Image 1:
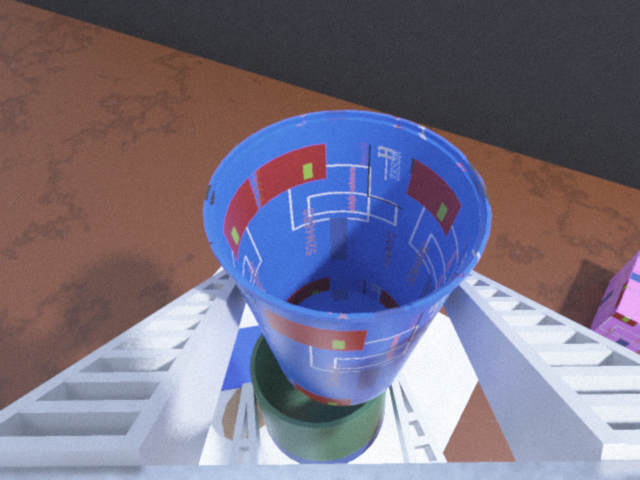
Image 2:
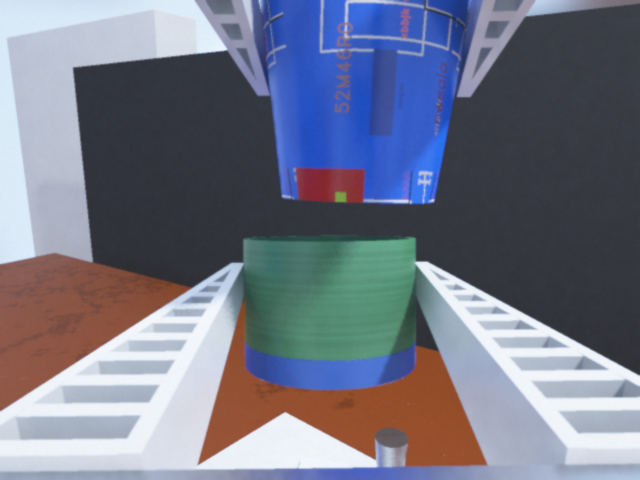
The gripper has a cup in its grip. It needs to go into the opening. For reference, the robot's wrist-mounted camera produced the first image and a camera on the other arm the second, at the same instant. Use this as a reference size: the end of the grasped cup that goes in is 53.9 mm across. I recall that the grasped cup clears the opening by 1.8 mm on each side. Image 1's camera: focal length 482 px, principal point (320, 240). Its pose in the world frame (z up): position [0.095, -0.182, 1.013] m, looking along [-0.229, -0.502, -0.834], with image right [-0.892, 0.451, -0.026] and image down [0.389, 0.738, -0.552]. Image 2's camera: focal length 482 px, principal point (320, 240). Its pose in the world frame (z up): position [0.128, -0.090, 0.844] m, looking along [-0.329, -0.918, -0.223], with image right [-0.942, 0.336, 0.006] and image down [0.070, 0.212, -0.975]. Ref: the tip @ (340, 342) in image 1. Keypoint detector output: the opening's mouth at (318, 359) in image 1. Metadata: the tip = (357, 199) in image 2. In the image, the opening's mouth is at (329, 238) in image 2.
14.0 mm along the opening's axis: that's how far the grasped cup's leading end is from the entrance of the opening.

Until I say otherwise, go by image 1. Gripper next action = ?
Swing the cup's rear end 2.1° left and 4.7° away from the camera, pivoting on its tip. Shift the cup 10 mm left. Then slide it straight in.

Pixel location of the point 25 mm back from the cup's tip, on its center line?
(341, 311)

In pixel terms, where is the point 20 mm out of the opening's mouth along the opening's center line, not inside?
(315, 334)

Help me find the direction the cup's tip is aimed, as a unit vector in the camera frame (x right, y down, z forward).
[0.02, 0.64, 0.77]

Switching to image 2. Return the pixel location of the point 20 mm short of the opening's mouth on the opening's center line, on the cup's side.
(329, 183)

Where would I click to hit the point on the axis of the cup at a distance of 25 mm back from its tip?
(359, 128)

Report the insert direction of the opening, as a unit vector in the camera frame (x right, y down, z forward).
[0.00, 1.00, 0.04]

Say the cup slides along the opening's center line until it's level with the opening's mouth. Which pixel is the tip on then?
(357, 238)

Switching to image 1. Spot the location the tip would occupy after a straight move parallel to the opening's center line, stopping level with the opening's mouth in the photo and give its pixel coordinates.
(341, 359)

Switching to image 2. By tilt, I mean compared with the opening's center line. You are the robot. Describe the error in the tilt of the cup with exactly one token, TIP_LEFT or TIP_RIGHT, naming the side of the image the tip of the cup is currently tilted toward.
TIP_LEFT

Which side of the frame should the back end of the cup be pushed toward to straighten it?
Left
